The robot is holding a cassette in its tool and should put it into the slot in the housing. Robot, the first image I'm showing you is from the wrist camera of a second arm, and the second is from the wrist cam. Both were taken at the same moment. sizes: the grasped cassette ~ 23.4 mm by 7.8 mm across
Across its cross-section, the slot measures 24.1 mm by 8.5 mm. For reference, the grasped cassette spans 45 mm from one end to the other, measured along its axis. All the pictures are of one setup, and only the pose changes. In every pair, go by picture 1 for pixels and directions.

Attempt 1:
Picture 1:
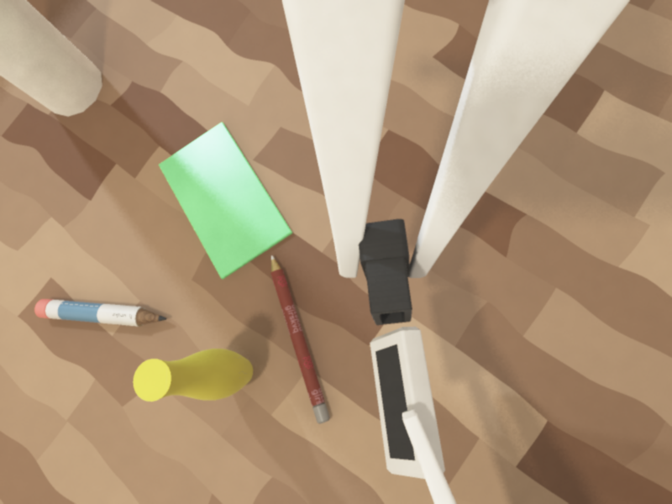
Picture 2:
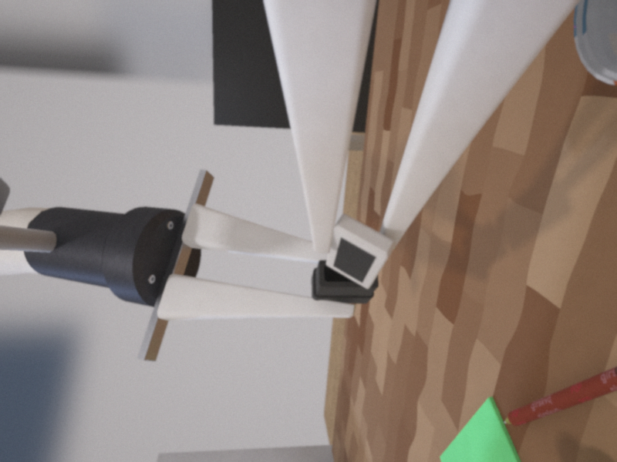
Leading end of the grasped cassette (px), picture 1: (393, 332)
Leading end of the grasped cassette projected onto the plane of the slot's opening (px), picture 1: (391, 318)
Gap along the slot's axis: 0.005 m

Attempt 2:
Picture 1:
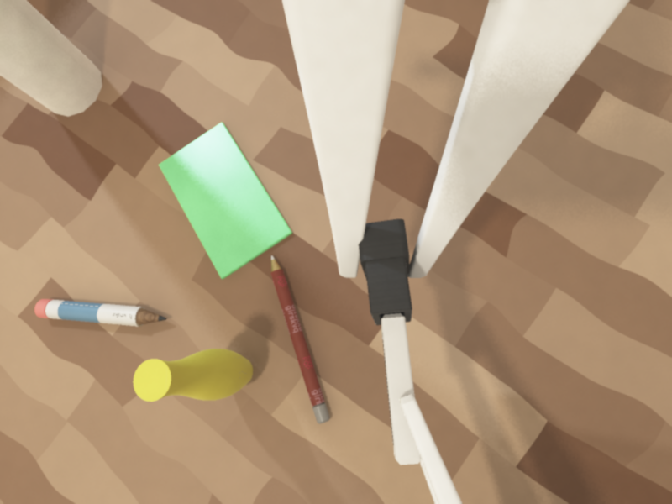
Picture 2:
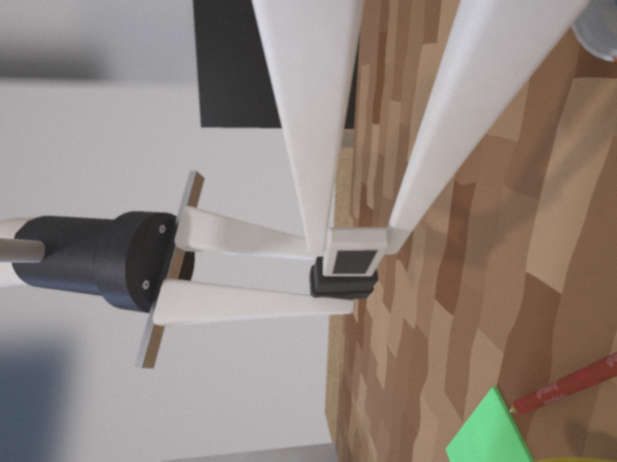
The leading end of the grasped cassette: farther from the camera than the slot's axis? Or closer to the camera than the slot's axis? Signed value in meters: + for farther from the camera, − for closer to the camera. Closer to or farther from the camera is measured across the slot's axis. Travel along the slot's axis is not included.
0.000
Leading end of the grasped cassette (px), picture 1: (392, 320)
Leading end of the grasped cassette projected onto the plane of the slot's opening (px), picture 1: (391, 318)
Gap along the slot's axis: 0.001 m

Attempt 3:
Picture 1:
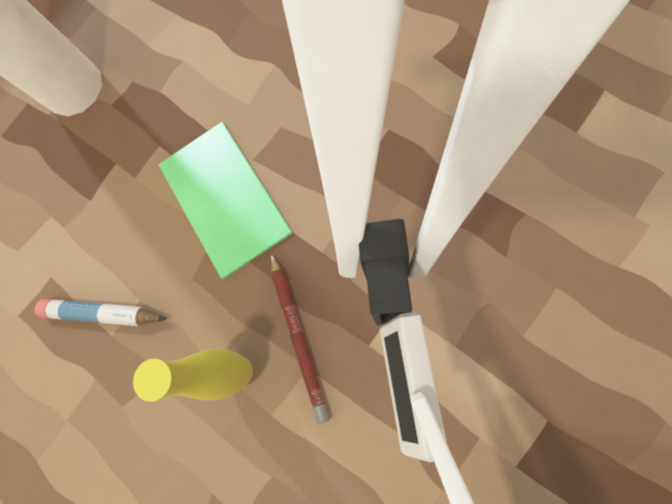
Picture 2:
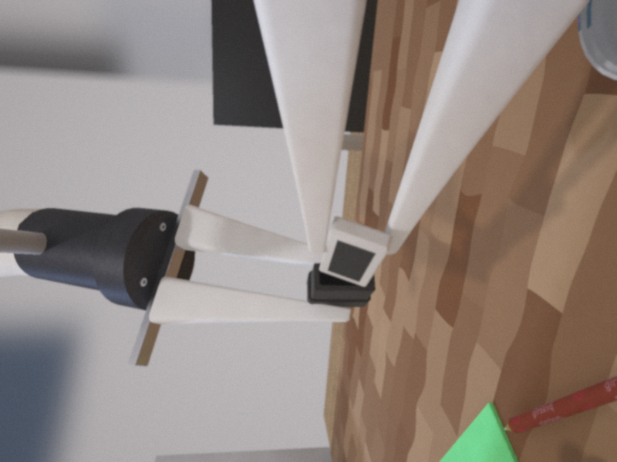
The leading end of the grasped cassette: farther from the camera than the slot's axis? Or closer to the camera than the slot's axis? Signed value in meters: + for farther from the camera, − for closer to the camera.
0.000
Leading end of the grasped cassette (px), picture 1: (398, 318)
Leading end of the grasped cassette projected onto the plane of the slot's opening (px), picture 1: (398, 317)
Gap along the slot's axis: 0.000 m
